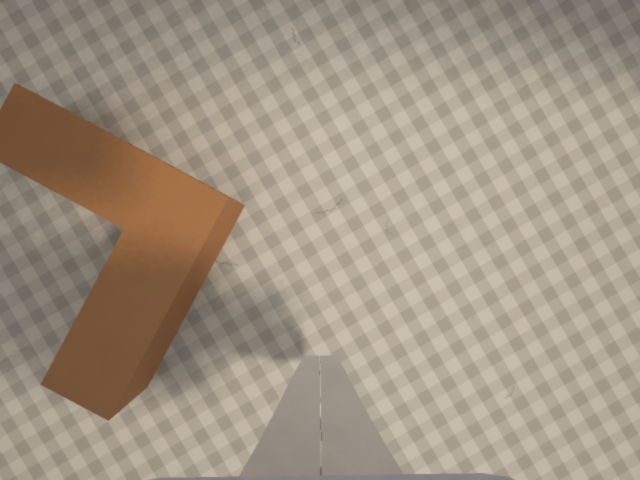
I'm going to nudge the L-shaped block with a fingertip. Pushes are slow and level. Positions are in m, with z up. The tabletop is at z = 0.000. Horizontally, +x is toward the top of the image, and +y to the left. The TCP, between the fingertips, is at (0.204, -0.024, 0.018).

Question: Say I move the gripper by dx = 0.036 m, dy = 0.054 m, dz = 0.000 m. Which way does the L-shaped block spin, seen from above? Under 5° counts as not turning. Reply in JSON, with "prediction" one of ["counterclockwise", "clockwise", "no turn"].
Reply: {"prediction": "no turn"}
